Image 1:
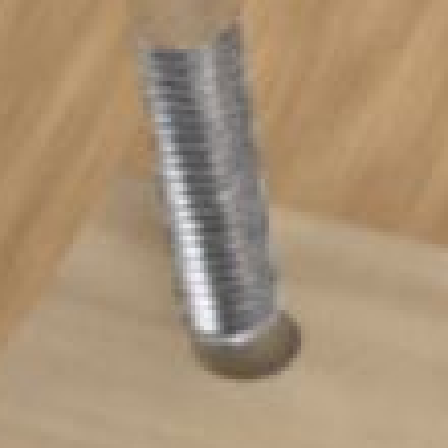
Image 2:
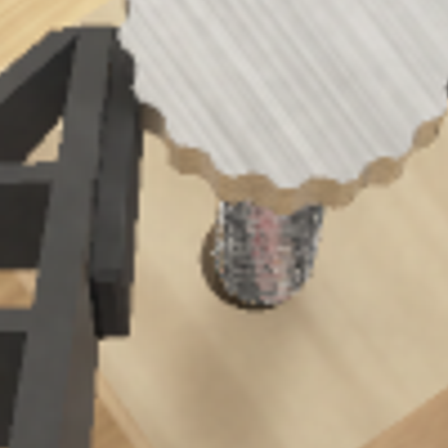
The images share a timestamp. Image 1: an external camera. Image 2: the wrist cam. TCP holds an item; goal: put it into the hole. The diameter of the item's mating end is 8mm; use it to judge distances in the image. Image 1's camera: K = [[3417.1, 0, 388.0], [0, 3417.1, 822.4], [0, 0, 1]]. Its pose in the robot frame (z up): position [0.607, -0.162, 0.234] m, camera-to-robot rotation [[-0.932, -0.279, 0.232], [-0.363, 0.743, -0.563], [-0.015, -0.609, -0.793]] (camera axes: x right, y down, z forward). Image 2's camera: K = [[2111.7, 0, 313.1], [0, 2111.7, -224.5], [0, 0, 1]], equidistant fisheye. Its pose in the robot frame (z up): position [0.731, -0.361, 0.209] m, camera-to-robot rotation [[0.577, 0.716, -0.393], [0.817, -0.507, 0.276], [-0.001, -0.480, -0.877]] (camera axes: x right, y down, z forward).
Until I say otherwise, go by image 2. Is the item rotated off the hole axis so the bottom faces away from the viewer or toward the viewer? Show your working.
If it were straight, the item would be seen about 16° from end-on
It's seen about 14° from end-on
Its tail end leans 16 - 14 = 2° toward the viewer, so its bottom points away from the viewer
=> away
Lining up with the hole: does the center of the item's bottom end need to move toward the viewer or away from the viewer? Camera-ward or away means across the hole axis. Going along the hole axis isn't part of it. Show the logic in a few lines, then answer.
Image 2: bottom at (263, 258), hole at (254, 258)
Image 1: bottom at (230, 311), hole at (246, 340)
Let g be the gap along the axis, d the offset away from image 2's camera, and s the offset to the right in image 2
s ≈ 0.7 mm
In image 2 it looks -0.1 mm out along the axis: 0.27 g + 0.96 d - 0.01 s = -0.1
In image 1 it looks 2.3 mm out along the axis: 0.71 g - 0.57 d - 0.4 s = 2.3
Solving: g = 2.9 mm, d = -0.9 mm
=> away
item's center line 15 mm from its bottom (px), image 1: (207, 166)
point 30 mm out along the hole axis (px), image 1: (226, 39)
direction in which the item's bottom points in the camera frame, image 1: [0.08, 0.60, 0.79]
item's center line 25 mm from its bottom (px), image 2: (275, 172)
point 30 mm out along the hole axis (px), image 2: (242, 138)
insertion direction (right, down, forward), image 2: [0.00, 0.48, 0.88]
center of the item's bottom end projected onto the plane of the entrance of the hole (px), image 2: (264, 268)
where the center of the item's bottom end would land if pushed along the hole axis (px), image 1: (232, 338)
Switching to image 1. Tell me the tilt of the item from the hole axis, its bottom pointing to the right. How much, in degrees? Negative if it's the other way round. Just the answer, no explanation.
4
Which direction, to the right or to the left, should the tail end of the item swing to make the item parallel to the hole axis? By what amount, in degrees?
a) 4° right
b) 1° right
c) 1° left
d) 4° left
a
